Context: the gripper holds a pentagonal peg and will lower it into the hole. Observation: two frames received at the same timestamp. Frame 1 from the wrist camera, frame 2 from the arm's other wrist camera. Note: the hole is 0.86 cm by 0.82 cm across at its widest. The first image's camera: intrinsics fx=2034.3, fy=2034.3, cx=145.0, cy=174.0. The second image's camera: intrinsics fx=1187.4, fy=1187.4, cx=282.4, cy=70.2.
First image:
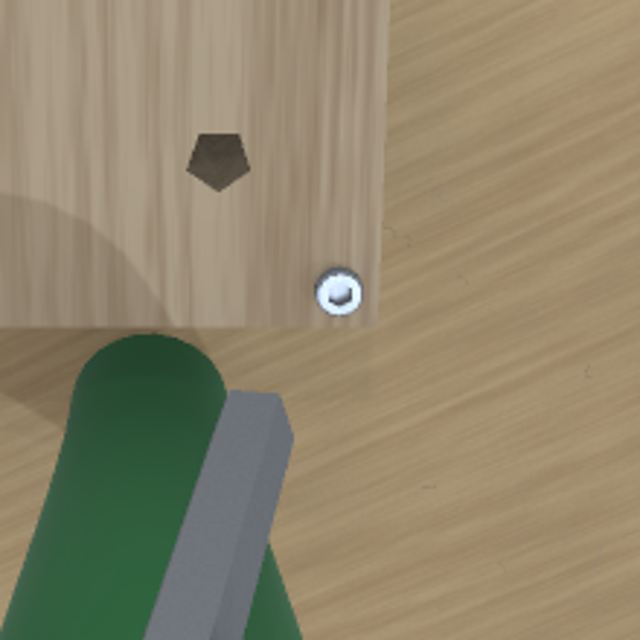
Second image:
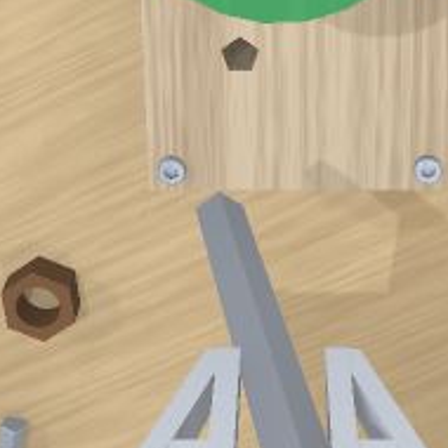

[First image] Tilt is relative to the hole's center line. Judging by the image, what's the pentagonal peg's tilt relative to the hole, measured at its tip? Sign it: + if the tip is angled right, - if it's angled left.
11°
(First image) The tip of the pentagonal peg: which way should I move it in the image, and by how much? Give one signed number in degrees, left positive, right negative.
11°
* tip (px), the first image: [254, 421]
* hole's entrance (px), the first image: [218, 160]
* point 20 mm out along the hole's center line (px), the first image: [224, 212]
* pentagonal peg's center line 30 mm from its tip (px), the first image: [205, 582]
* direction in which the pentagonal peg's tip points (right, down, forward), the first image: [0.18, -0.32, 0.93]
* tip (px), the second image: [219, 213]
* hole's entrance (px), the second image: [240, 55]
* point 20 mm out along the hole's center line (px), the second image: [236, 85]
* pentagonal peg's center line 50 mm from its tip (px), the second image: [272, 386]
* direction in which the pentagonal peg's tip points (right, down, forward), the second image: [-0.18, -0.32, 0.93]
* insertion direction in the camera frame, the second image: [0.00, -0.33, 0.95]
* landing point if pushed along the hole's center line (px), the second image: [236, 58]
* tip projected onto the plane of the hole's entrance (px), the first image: [224, 155]
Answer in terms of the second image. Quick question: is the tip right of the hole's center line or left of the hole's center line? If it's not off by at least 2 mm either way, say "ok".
ok
